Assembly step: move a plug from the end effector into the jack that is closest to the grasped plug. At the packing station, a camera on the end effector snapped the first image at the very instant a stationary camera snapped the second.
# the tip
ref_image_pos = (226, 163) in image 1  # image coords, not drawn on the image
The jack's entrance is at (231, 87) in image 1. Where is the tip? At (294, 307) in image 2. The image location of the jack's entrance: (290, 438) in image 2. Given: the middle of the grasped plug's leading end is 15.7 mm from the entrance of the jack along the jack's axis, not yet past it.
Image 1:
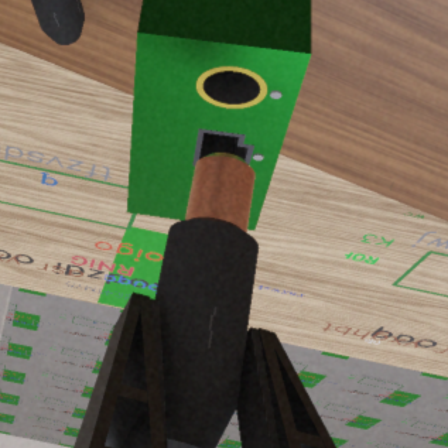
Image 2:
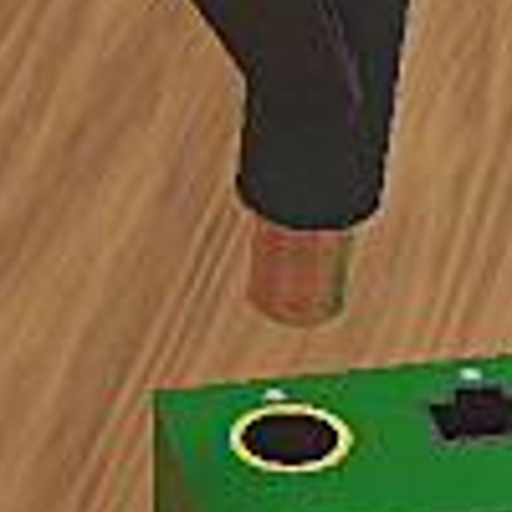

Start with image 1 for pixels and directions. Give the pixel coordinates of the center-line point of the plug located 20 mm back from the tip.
(207, 275)
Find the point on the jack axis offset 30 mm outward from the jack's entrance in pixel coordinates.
(219, 240)
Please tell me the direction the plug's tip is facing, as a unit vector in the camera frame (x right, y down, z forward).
[0.23, -0.80, 0.56]
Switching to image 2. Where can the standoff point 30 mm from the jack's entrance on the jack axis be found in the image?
(297, 182)
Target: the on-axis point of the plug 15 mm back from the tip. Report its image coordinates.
(309, 181)
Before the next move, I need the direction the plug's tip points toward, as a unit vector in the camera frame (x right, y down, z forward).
[-0.07, 0.71, 0.70]
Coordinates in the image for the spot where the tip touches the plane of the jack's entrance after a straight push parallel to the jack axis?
(290, 437)
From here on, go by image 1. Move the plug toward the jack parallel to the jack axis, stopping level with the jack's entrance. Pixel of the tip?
(232, 88)
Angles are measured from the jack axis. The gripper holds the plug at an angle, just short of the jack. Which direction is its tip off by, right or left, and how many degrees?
Right, 5 degrees
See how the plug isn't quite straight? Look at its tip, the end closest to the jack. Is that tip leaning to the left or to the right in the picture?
Right
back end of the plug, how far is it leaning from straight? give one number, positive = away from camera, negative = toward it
+3°
